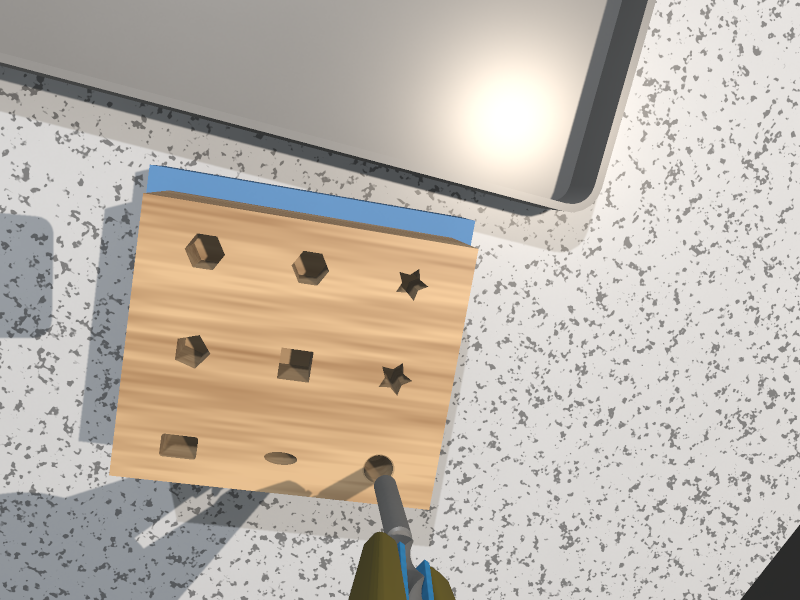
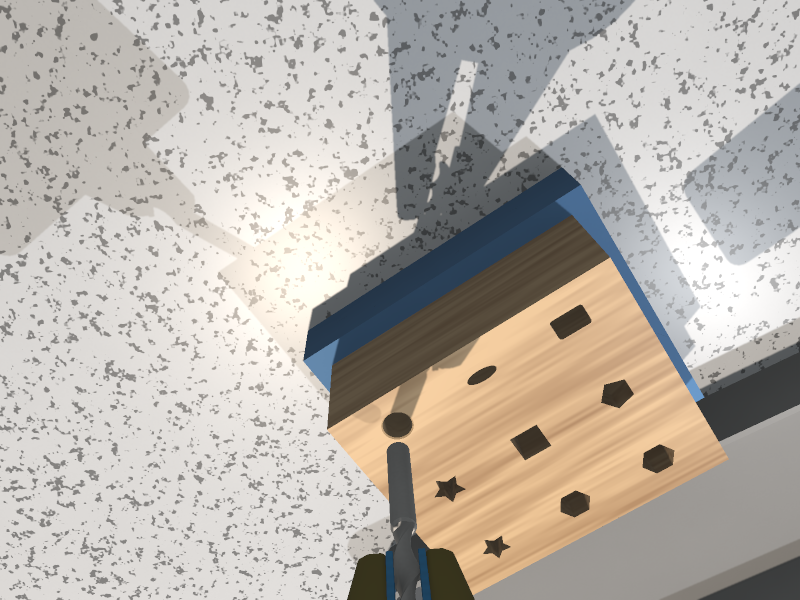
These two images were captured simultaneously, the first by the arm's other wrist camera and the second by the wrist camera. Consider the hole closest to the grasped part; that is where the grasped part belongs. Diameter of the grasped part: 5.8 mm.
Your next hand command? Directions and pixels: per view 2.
It's lined up and straight, so push it straight in.
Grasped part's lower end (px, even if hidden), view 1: [384, 484]
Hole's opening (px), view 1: [378, 469]
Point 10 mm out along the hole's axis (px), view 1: [382, 485]
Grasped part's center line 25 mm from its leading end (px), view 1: [397, 531]
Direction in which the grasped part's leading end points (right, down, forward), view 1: [-0.13, -0.17, 0.98]
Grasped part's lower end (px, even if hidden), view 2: [398, 450]
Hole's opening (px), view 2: [397, 425]
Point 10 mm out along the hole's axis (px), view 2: [399, 447]
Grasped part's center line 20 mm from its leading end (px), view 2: [401, 501]
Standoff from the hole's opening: 10.3 mm
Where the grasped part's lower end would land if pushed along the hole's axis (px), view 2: [396, 427]
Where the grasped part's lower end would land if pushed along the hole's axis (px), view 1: [380, 469]
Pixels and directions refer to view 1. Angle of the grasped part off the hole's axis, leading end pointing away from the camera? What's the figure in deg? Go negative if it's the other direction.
0
